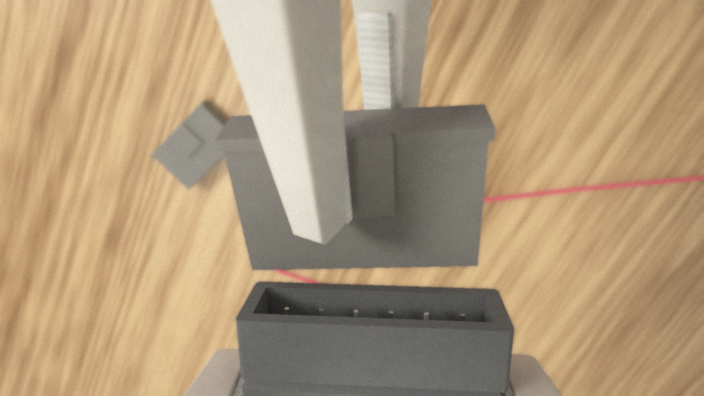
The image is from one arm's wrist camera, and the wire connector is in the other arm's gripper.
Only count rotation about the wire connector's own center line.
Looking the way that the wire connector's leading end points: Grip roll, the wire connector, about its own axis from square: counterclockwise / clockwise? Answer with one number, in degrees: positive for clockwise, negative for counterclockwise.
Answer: -28
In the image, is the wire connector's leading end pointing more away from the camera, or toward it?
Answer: Away
